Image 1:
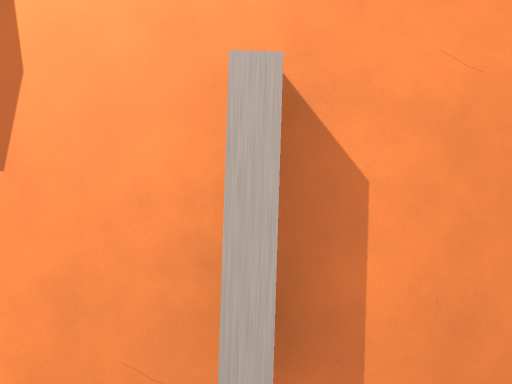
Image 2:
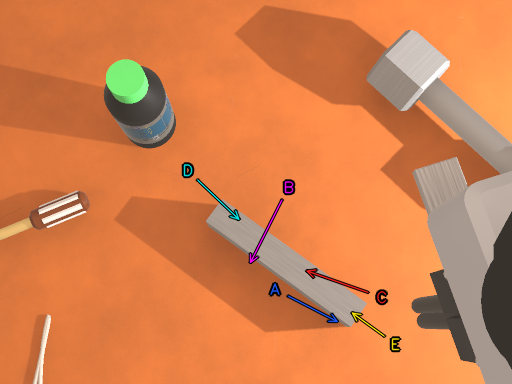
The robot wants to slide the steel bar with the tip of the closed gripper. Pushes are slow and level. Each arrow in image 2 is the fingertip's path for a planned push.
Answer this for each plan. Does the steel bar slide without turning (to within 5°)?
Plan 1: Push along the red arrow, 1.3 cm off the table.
No.
